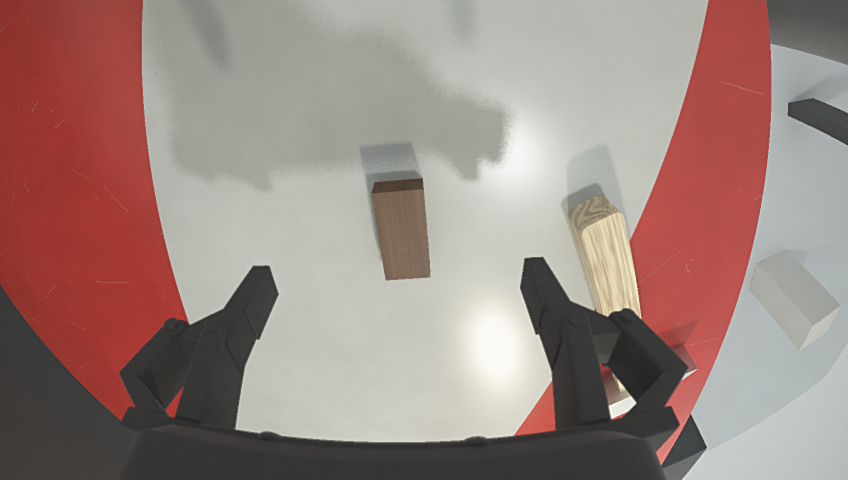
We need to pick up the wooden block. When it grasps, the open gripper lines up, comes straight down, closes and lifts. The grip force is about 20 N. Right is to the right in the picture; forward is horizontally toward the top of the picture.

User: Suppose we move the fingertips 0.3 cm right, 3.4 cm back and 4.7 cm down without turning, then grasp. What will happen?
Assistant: It's held firmly, and lifts cleanly.

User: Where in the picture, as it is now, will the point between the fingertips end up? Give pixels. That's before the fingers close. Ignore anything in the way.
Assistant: (409, 273)

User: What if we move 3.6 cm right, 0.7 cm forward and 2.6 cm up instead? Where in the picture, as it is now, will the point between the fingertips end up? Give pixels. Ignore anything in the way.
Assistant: (526, 317)

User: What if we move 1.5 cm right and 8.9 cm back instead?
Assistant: (434, 419)

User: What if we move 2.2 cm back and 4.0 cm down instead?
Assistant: (401, 262)

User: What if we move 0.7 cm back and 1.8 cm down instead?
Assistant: (398, 263)
